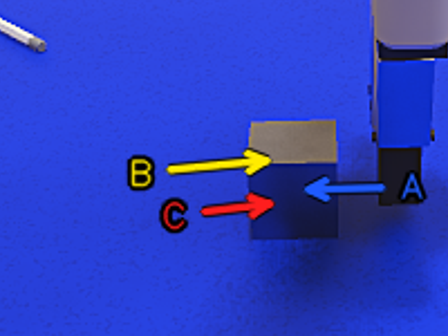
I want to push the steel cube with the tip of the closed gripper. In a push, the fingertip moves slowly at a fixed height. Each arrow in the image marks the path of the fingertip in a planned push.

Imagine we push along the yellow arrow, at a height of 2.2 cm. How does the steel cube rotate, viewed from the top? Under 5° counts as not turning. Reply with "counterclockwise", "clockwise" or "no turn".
clockwise
